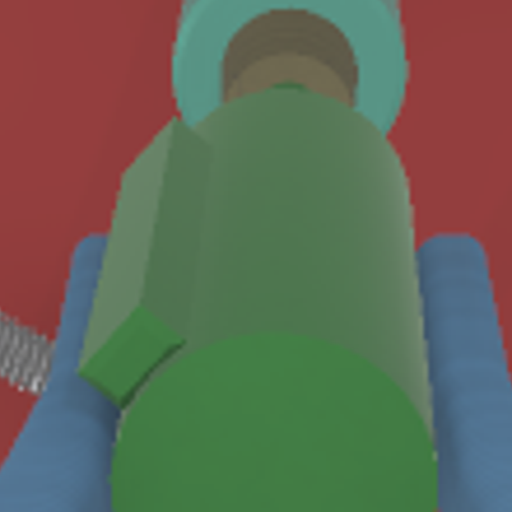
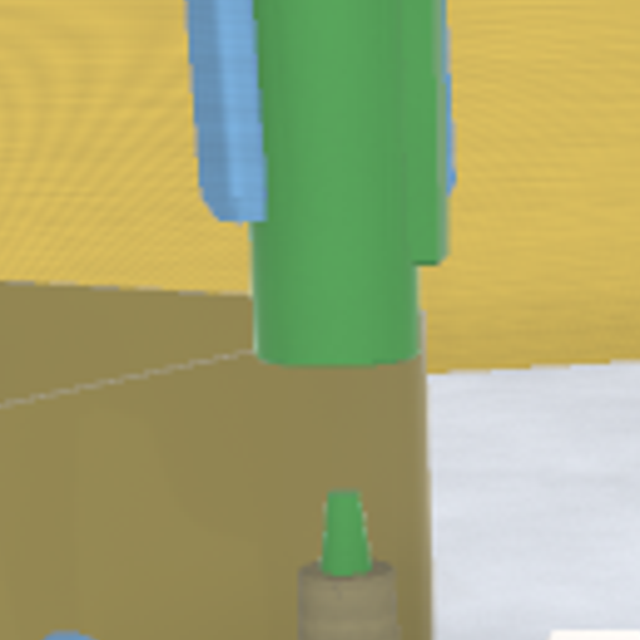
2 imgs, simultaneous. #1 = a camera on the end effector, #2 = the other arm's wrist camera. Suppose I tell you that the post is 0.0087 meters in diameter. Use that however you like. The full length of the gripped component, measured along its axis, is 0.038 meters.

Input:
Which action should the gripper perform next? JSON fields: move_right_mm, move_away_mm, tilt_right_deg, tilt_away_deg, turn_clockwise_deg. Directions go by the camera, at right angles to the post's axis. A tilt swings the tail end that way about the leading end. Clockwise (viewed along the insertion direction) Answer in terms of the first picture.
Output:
{"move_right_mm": 0.0, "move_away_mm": 0.0, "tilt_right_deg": 0, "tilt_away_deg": 0, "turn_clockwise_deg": 0}
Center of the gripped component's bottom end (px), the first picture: (285, 207)
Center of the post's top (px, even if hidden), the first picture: (287, 147)
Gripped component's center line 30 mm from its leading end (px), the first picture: (277, 416)
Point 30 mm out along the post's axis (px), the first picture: (283, 326)
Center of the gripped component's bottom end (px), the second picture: (338, 356)
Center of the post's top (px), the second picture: (343, 492)
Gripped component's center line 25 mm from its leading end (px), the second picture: (326, 40)
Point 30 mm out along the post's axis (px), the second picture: (328, 122)
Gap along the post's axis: 11.3 mm
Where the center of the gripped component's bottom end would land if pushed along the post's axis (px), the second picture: (343, 492)
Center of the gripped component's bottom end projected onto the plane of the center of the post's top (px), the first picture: (287, 148)
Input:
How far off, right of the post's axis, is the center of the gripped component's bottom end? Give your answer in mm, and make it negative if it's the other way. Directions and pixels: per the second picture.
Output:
0.0
